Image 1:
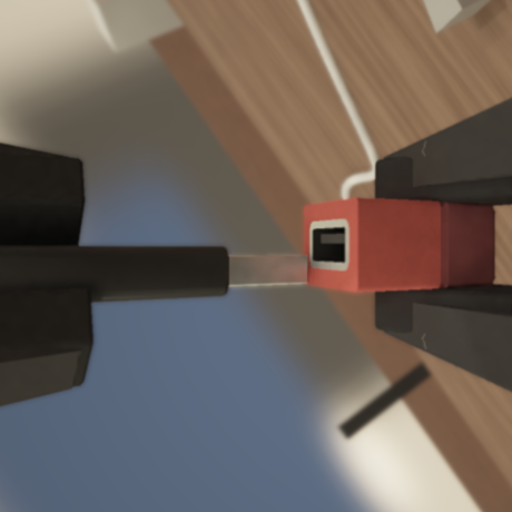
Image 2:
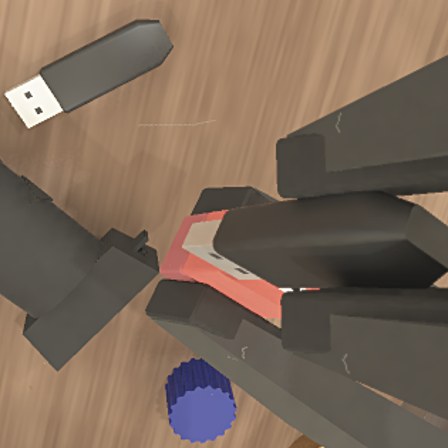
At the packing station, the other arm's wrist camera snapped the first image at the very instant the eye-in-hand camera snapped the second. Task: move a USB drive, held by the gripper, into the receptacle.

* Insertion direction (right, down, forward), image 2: [-0.64, 0.05, 0.77]
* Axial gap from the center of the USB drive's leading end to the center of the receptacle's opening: 0.8 mm
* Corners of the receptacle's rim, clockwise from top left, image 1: [312, 228], [346, 226], [346, 263], [312, 261]
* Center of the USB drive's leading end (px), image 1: [295, 268]
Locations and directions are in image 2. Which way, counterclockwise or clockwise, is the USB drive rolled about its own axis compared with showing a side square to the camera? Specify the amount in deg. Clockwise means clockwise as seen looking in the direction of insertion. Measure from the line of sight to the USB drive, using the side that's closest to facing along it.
Clockwise, 31°
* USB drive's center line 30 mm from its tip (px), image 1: [77, 273]
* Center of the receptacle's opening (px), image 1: [328, 244]
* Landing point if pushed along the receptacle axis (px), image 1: [299, 268]
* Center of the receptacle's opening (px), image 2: [277, 264]
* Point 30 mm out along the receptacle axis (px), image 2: [391, 260]
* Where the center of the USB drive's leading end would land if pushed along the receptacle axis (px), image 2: [214, 252]
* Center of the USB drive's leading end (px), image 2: [216, 252]
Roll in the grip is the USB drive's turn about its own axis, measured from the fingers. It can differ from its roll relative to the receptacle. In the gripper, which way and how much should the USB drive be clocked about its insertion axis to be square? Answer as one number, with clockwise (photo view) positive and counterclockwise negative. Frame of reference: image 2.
-29°
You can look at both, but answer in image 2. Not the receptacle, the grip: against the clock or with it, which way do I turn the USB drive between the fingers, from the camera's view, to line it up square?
against
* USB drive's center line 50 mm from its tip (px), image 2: [432, 237]
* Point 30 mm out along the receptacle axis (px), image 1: [88, 244]
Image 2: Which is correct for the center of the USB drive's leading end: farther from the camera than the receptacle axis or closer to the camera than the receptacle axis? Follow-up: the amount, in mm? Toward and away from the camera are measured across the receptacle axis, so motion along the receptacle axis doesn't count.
Closer, 12.2 mm
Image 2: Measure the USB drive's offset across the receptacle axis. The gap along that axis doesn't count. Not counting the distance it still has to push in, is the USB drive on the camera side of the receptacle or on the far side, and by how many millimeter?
On the camera side, 12.2 mm.
